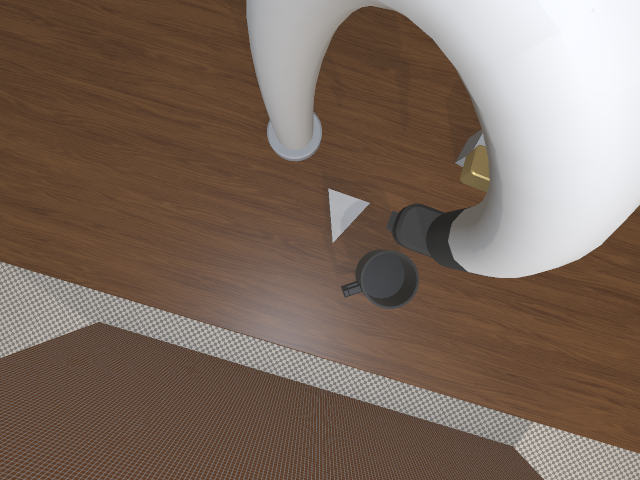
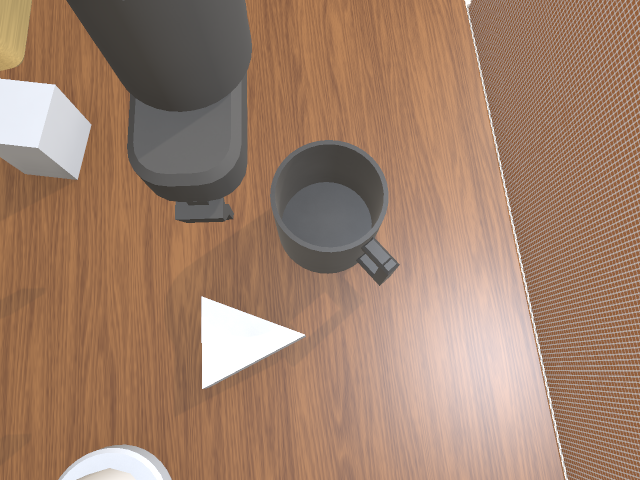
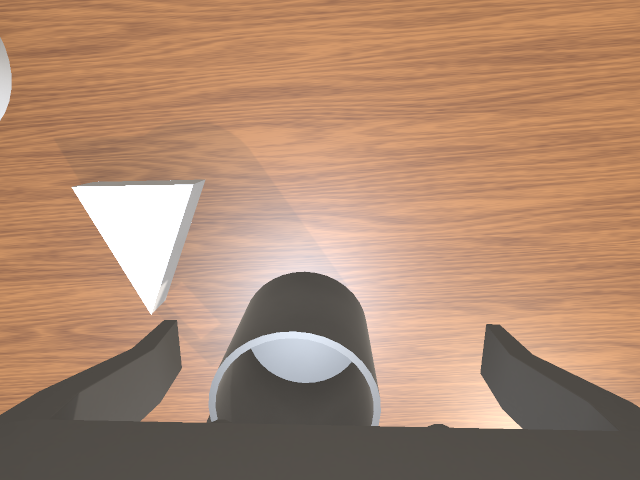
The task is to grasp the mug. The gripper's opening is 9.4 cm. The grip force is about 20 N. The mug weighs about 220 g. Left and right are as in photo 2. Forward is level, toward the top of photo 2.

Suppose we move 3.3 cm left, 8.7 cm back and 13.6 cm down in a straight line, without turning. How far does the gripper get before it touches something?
About 14.1 cm
